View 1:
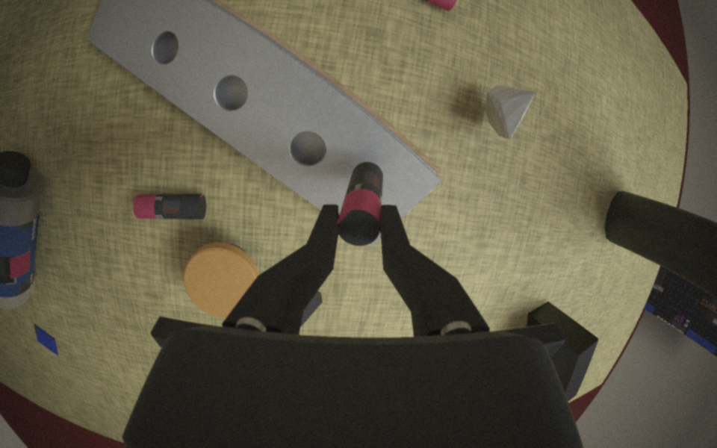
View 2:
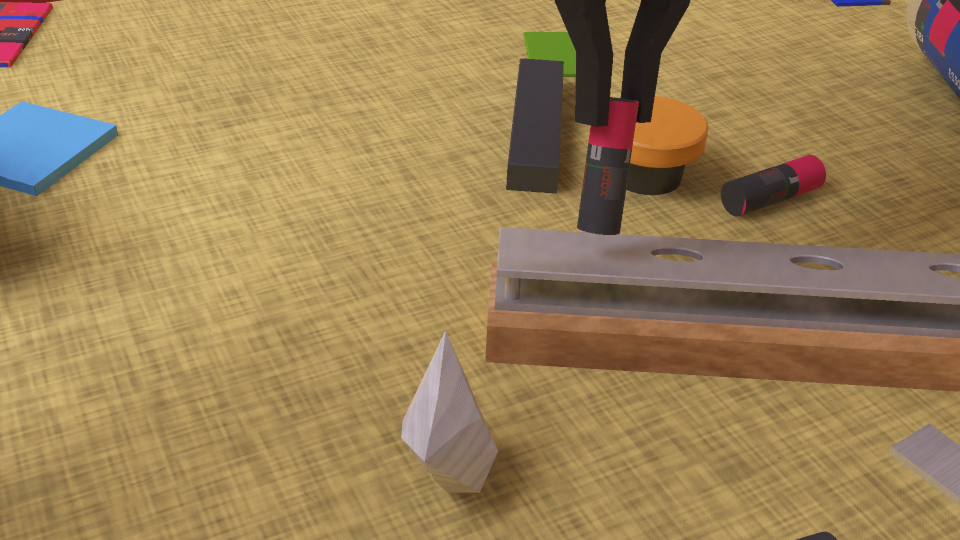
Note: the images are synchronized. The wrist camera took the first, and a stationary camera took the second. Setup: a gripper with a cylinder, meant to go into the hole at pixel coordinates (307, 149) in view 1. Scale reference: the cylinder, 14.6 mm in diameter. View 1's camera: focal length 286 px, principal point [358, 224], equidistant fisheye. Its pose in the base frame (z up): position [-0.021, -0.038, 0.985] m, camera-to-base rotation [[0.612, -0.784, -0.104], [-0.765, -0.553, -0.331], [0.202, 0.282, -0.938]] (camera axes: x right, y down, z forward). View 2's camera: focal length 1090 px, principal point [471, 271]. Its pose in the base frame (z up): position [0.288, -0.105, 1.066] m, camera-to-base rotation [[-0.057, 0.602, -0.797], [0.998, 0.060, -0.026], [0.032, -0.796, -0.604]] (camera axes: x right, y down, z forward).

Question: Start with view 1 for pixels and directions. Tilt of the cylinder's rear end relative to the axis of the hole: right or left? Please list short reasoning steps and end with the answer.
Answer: Leading end at [367, 176]
30 mm back along its center line: [361, 207]
If it were straight, that would be at [367, 208]
The difference has a component of 5.7 px left
At about 2.67 px/mm, that's 5.7 / 2.67 = 2.1 mm
Its rear end leans asin(2.1 / 30) = 4° that way, so its leading end points right
=> Left
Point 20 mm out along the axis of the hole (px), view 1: [298, 163]
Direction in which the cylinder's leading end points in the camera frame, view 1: [0.10, -0.54, 0.84]
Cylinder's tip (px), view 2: [598, 229]
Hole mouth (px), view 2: [677, 254]
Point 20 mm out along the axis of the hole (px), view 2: [683, 197]
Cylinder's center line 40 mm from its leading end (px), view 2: [614, 111]
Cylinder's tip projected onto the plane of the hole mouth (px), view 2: [596, 257]
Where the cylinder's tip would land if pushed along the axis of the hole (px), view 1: [367, 168]
